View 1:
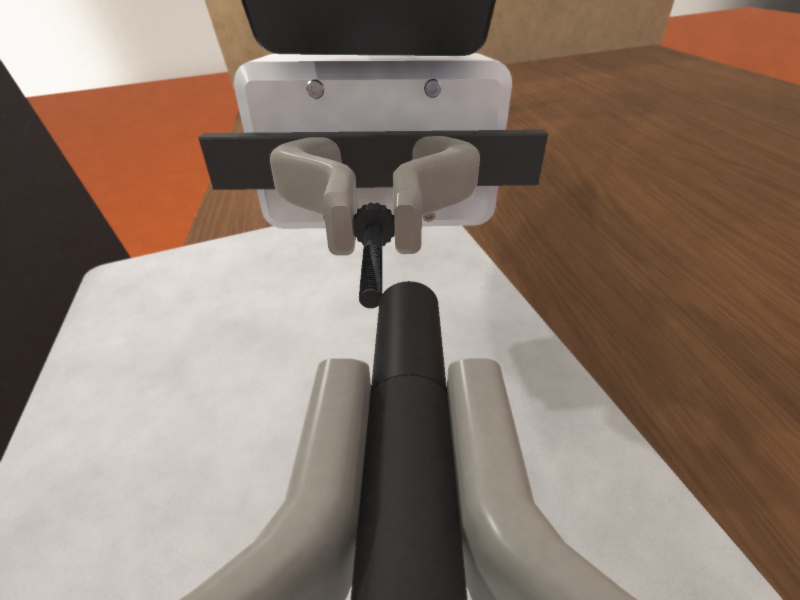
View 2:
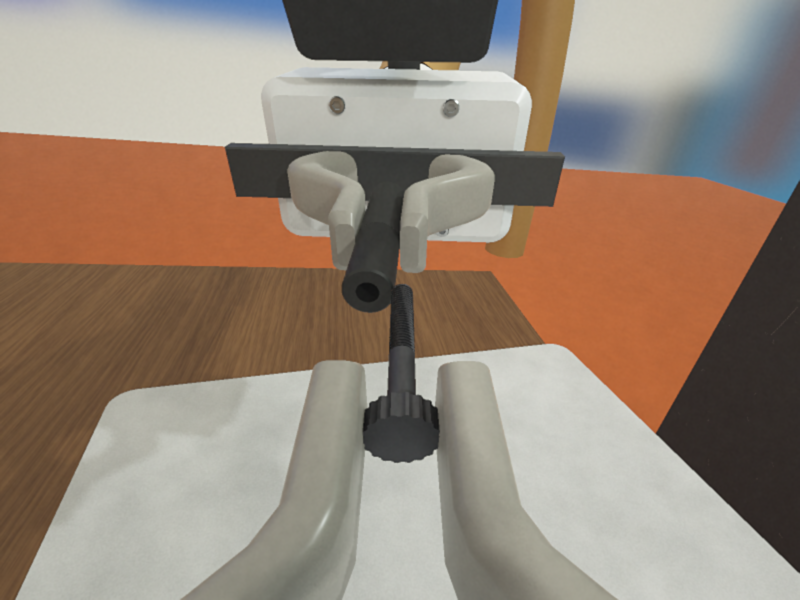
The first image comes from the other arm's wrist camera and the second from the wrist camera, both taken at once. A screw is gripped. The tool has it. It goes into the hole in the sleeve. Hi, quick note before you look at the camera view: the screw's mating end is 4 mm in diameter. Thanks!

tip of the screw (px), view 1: [370, 299]
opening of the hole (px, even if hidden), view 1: [408, 304]
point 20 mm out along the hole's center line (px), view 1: [408, 245]
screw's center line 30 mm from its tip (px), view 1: [374, 223]
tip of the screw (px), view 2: [402, 292]
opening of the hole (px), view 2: [367, 292]
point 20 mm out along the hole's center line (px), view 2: [350, 370]
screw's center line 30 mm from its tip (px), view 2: [401, 435]
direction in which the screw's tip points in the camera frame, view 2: [0.00, -0.60, 0.80]
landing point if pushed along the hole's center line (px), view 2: [402, 290]
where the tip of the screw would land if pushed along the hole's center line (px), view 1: [370, 301]
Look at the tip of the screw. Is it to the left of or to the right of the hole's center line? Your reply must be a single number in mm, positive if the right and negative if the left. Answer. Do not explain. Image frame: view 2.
+6
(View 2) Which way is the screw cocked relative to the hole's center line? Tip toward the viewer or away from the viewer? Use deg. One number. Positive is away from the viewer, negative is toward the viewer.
-1
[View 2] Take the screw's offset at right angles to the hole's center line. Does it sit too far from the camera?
No.
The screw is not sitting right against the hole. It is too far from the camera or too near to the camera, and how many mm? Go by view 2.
Too near to the camera, by 2 mm.
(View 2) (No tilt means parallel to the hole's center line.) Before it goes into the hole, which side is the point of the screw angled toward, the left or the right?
It's angled toward the left.
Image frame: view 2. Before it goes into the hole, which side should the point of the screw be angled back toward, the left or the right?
It should be angled back toward the right.
